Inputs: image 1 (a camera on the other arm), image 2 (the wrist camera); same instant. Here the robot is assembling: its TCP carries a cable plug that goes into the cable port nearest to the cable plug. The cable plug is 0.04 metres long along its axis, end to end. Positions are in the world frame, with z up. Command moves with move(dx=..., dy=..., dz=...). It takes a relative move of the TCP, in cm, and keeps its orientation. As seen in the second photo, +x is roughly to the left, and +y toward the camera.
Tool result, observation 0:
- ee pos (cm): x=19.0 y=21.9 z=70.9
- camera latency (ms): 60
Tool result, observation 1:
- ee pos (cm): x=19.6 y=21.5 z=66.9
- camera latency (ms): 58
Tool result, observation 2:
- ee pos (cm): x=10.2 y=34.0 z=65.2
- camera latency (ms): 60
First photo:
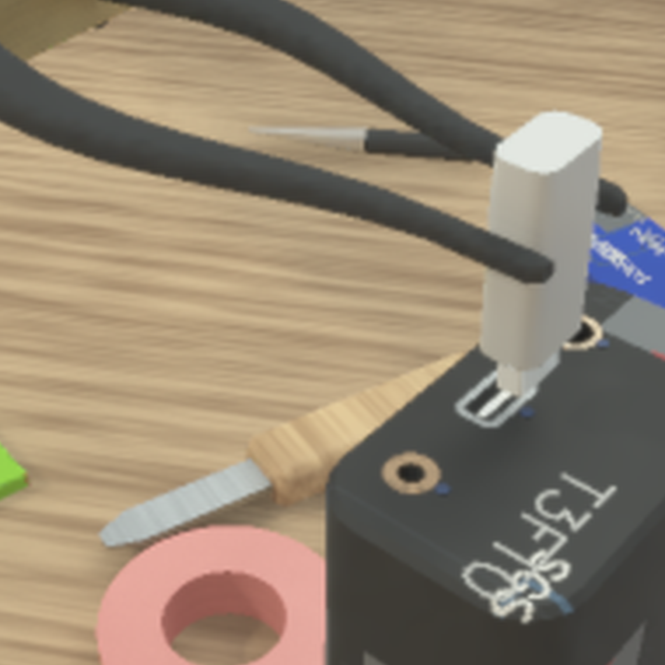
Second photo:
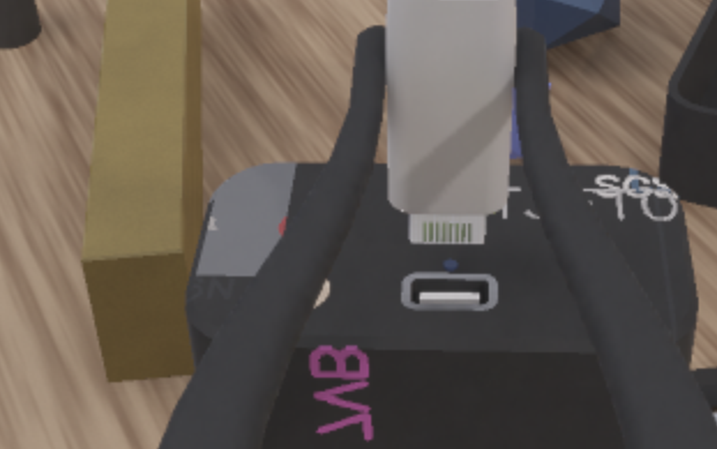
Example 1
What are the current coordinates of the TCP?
x=10.2 y=34.0 z=65.2

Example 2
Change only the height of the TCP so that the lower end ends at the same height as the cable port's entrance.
move(dx=0.0, dy=0.0, dz=-0.7)

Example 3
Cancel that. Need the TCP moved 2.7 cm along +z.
move(dx=0.0, dy=0.0, dz=2.7)
